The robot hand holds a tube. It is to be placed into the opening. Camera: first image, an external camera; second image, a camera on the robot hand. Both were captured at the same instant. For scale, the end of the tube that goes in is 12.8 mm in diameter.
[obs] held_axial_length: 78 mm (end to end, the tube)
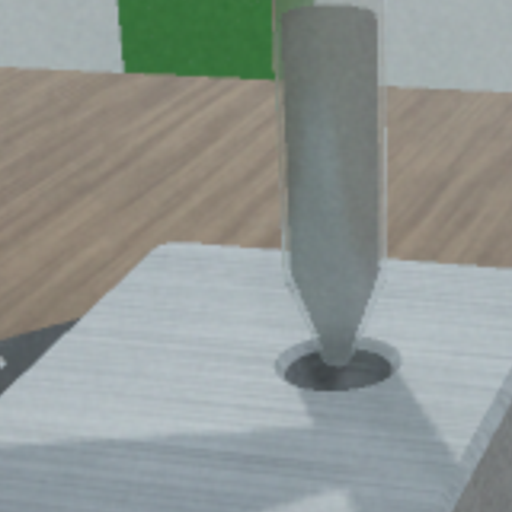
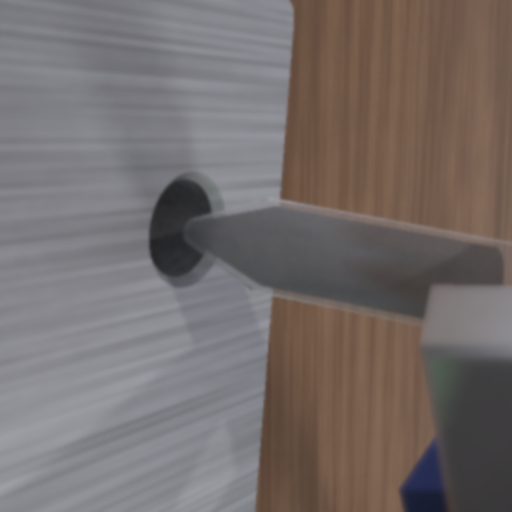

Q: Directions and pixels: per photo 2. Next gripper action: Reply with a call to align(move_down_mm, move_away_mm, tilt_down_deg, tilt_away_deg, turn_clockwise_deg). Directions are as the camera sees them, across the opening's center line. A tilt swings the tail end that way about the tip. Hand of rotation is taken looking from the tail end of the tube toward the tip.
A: align(0.0, 0.0, 1, -2, 0)
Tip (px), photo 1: [337, 361]
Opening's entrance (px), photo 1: [338, 362]
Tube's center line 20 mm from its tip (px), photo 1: [333, 210]
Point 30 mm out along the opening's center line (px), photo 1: [322, 132]
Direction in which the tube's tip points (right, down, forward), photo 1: [0.00, 0.87, 0.50]
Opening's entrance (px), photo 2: [188, 230]
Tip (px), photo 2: [190, 230]
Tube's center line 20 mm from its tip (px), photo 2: [323, 256]
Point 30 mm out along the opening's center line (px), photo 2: [387, 274]
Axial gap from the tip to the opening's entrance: 0.2 mm
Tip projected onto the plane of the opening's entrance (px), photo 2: [188, 230]
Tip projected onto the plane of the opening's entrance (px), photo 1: [337, 362]
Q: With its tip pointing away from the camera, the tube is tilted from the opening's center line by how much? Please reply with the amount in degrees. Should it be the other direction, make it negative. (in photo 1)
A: 0
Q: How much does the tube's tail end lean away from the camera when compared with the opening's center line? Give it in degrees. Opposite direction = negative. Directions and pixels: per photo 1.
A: 0
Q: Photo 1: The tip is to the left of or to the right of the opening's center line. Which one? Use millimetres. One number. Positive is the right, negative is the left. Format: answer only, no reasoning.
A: 0.0
